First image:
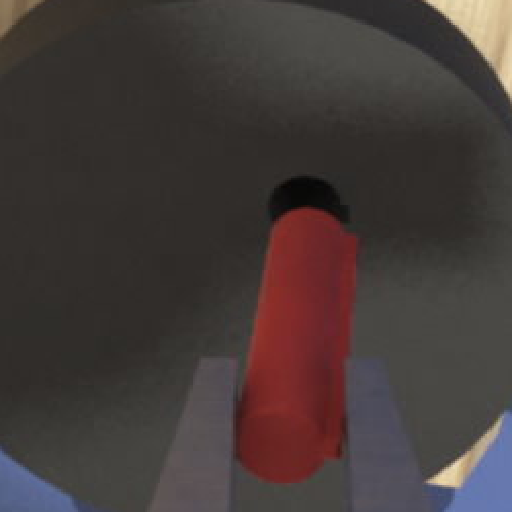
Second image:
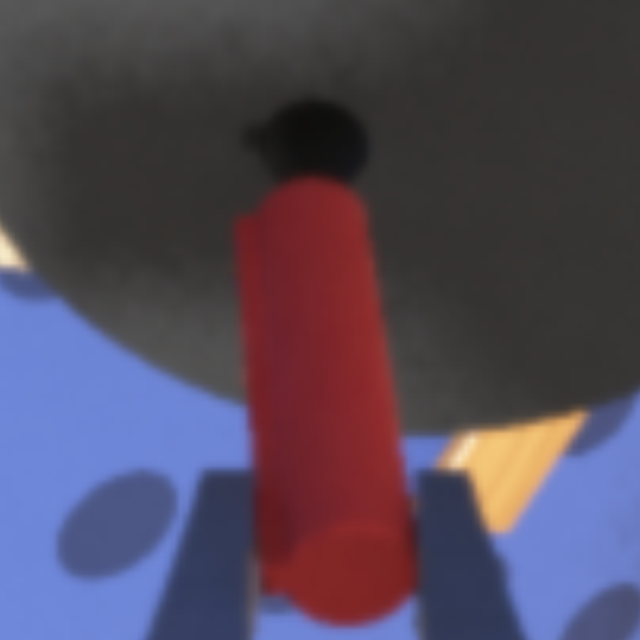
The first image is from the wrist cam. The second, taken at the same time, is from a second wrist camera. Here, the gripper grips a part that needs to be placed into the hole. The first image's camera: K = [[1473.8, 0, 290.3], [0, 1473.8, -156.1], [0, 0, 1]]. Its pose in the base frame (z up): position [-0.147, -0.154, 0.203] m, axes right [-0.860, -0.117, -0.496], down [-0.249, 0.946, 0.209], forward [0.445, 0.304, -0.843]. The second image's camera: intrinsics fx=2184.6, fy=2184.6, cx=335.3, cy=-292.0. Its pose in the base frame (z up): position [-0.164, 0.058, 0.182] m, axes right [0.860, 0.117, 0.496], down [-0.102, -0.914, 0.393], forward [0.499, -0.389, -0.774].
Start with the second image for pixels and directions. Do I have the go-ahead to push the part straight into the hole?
Not yet. Tilt the part's back end 5 degrees to the left and 4 degrees nearer to the camera, pivoting on its tip. Turn it 11 degrees clockwise, as seen from its back end. Shift the part 1.5 mm nearer to the camera. Then guide it straight in.
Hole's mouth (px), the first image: (304, 207)
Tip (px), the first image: (308, 239)
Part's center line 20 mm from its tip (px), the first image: (295, 336)
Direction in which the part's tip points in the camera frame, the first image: [0.09, -0.28, 0.95]
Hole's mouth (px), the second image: (314, 147)
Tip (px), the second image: (309, 221)
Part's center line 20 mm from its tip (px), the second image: (329, 388)
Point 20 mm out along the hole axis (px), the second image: (312, 285)
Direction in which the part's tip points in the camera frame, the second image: [-0.09, -0.41, 0.91]
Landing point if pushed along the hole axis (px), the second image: (310, 162)
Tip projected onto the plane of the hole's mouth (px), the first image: (307, 197)

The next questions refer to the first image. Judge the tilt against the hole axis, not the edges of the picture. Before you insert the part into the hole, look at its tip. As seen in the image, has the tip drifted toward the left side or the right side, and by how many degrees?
The right side, 5 degrees

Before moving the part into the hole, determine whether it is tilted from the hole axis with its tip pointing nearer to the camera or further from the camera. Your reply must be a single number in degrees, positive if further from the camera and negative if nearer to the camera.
+4

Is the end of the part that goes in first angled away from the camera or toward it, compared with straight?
away
